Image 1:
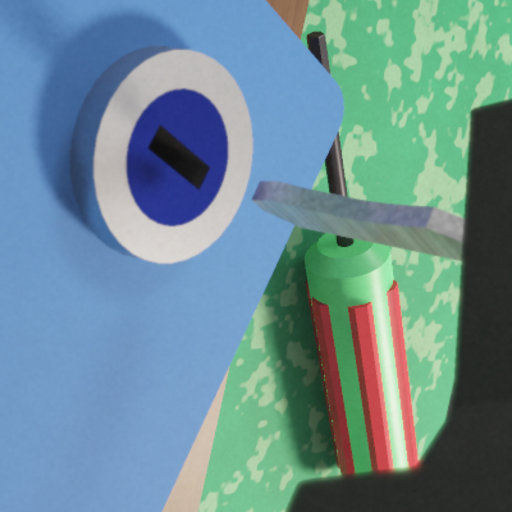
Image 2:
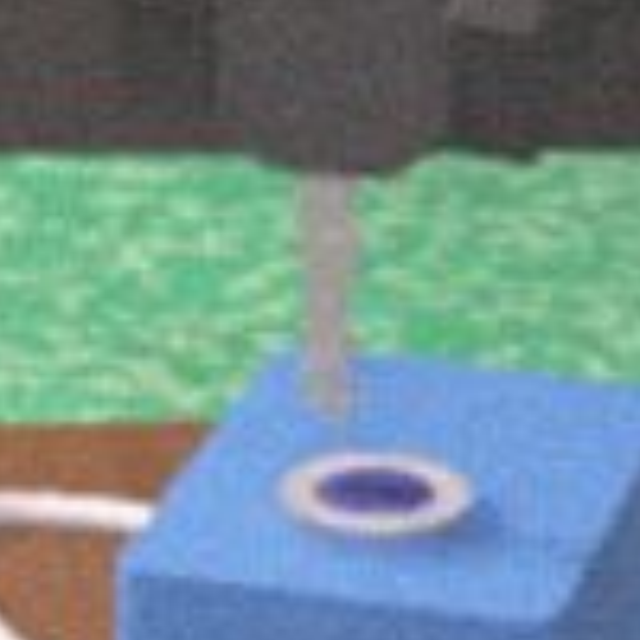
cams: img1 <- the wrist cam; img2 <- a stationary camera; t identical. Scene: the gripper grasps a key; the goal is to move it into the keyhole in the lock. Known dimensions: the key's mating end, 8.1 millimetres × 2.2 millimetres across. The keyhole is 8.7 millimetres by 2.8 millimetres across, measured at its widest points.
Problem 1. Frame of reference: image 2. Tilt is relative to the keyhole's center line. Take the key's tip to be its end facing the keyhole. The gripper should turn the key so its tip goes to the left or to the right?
So the tip goes to the left.
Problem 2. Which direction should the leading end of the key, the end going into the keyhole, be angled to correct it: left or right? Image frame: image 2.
left
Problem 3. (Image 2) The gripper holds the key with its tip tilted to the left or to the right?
The tip is tilted to the right.
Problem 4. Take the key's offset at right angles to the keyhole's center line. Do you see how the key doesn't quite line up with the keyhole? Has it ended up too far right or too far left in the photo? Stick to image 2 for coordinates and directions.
It's ended up too far left.
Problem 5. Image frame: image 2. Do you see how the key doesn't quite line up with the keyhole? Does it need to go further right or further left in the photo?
It needs to go further right.
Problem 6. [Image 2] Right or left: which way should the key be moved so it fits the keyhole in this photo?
right
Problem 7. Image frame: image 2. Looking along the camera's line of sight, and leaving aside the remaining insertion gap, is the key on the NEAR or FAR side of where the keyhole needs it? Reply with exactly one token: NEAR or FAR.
FAR
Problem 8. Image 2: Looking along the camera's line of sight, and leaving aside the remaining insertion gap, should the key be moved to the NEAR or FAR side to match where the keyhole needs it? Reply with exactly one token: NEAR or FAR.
NEAR
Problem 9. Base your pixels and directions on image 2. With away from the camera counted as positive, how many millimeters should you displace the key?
-1.5 mm
